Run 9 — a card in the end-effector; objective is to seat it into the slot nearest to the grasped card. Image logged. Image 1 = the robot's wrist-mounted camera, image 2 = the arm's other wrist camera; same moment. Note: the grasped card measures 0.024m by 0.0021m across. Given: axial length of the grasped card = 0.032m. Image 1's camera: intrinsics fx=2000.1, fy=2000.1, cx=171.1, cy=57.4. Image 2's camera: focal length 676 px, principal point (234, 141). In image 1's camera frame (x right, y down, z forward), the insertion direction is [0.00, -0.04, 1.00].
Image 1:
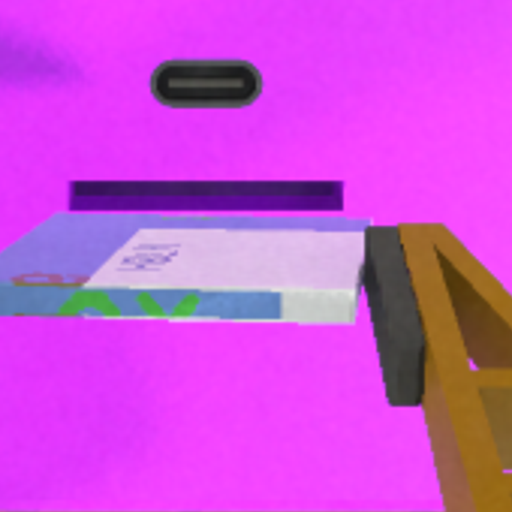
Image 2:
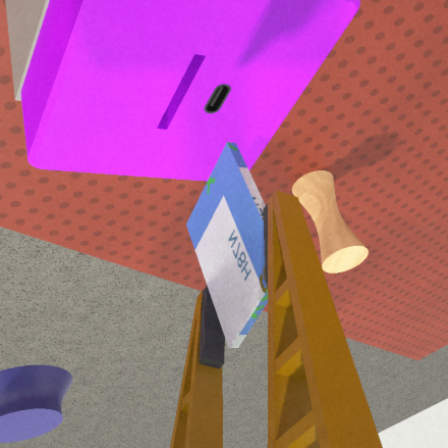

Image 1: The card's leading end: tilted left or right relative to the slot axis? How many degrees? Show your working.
Leading end at (212, 228)
30 mm back along its center line: (158, 297)
If it were straight, that would be at (222, 288)
The difference has a component of 64.2 px left
At about 16.4 px/mm, that's 64.2 / 16.4 = 3.9 mm
Its rear end leans asin(3.9 / 30) = 7° that way, so its leading end points right
Answer: 7 degrees right

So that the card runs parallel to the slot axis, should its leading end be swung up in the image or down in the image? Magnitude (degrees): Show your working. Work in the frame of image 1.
Leading end at (212, 228)
30 mm back along its center line: (158, 297)
If it were straight, that would be at (222, 288)
The difference has a component of 9.4 px down in the image
At about 16.32 px/mm, that's 9.4 / 16.32 = 0.6 mm
Its rear end leans asin(0.6 / 30) = 1° that way, so its leading end points up in the image
Answer: 1 degree down

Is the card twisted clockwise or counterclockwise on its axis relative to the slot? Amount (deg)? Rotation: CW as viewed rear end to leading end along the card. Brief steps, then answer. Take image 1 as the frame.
Across its leading end, its midline runs from (57, 226) to (371, 231)
Matched to the slot, that would run from (57, 226) to (371, 231)
So it's rolled about 0°
Answer: 0 degrees

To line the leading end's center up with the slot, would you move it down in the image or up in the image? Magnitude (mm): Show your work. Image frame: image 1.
Leading end at (212, 228), slot at (206, 195)
Gap along the axis ≈ 27.4 mm
Pushed straight in, it lands at (206, 191)
Its miss has a component of 3.8 px up in the image
Scale that way ≈ 11.13 px/mm
Offset = 3.8 / 11.13 = 0.3 mm
Answer: 0.3 mm down
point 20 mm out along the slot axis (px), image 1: (210, 221)
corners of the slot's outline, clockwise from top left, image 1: (68, 180), (344, 180), (344, 211), (68, 211)
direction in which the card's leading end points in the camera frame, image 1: [0.13, -0.05, 0.99]
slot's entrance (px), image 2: (180, 93)
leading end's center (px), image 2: (209, 184)
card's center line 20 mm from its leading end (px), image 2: (238, 257)
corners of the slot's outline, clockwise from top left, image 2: (194, 53), (205, 55), (166, 129), (156, 128)
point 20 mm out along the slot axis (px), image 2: (200, 157)
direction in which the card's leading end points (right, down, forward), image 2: [-0.30, -0.65, 0.70]
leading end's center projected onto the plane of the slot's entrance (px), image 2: (181, 93)
